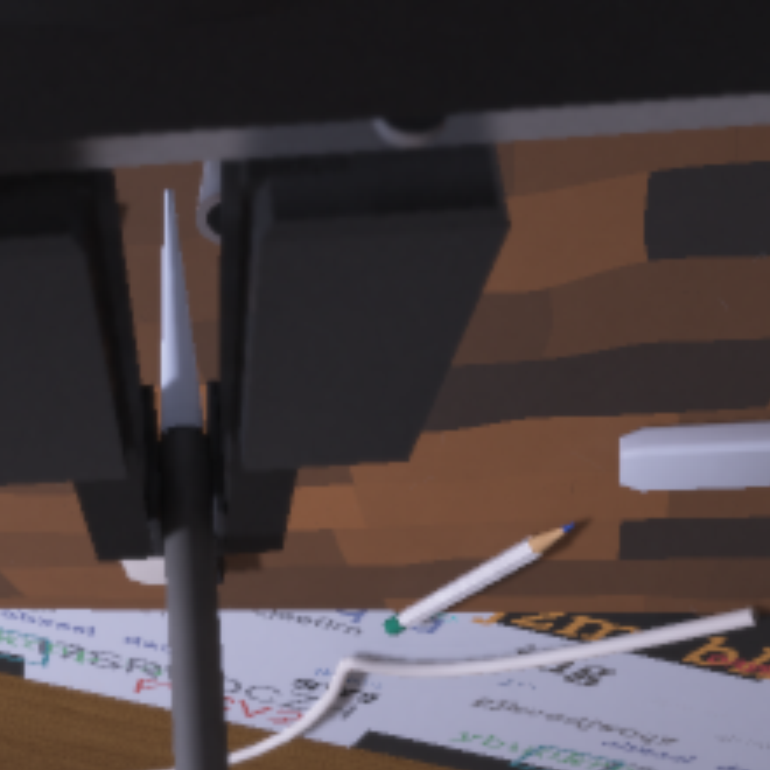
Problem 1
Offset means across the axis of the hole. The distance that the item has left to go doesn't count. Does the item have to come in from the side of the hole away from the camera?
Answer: No

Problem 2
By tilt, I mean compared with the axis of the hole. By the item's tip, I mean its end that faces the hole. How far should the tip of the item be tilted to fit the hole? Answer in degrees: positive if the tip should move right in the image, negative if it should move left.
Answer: +11.2°

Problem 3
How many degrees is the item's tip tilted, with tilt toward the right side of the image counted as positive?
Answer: -11.2°

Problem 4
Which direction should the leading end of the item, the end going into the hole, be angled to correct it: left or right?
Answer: right

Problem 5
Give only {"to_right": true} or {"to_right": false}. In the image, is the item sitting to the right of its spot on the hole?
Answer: {"to_right": false}

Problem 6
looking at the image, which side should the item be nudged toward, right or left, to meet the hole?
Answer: right

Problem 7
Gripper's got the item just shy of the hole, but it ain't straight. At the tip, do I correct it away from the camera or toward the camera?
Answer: Away
